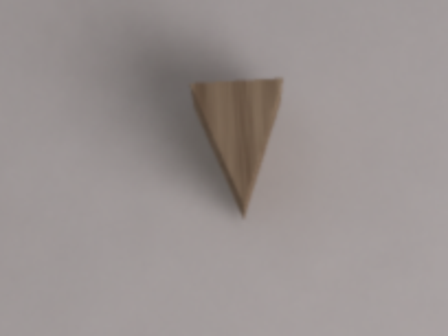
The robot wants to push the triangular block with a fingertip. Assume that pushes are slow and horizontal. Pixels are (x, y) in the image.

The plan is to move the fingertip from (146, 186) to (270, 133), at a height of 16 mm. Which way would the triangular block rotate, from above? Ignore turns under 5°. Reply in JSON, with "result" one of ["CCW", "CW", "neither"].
{"result": "CCW"}
